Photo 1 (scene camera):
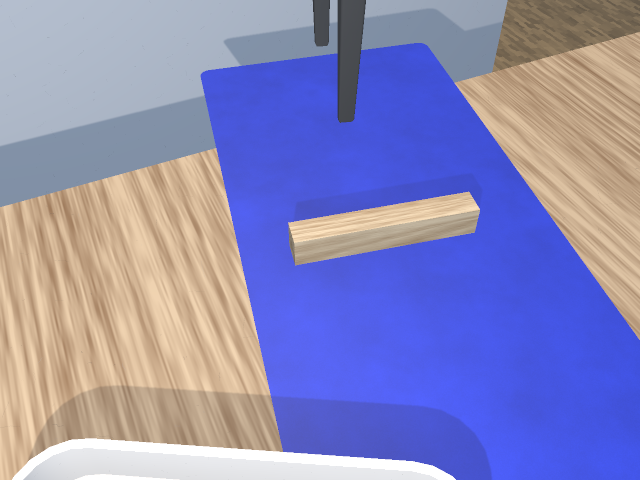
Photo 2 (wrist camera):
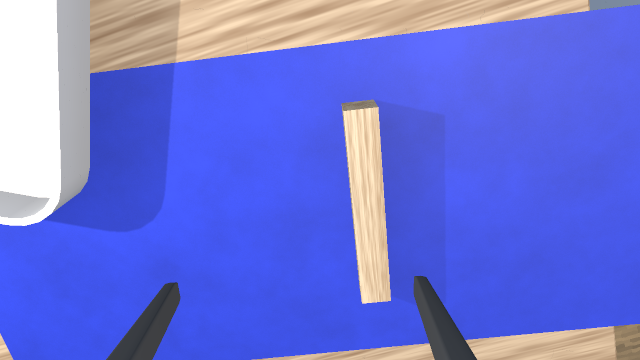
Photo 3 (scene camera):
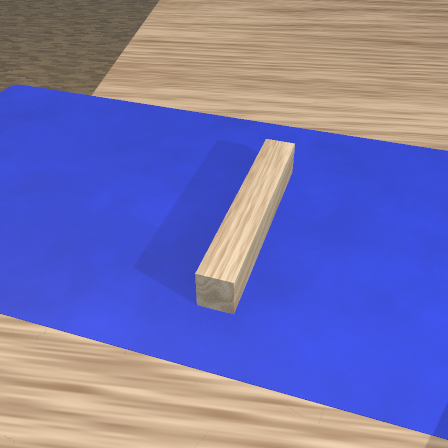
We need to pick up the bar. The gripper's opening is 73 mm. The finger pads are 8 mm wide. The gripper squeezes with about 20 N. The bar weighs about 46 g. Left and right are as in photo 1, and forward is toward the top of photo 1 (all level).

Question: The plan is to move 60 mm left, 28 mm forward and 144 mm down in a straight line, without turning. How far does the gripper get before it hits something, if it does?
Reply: All the way
